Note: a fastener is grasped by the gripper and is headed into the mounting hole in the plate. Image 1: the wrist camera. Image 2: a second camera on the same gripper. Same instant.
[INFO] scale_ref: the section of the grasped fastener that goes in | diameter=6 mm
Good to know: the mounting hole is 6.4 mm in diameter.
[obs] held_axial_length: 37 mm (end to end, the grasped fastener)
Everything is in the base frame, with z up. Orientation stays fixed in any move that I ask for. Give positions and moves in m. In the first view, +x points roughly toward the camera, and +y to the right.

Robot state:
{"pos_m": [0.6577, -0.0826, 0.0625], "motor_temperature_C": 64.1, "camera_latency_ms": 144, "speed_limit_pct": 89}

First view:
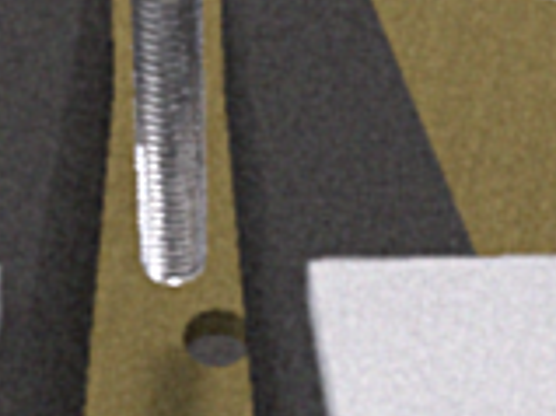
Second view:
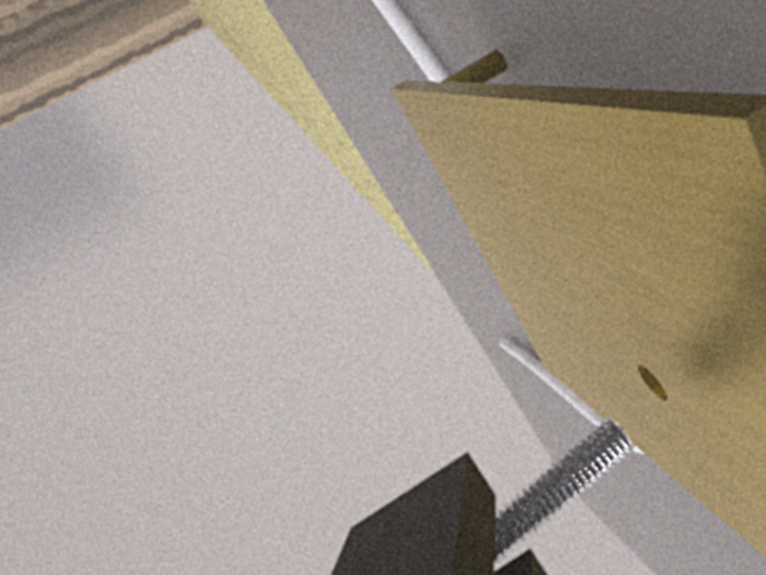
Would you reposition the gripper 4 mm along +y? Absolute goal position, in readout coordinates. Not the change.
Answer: [0.6577, -0.0786, 0.0625]
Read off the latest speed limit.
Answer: 89%
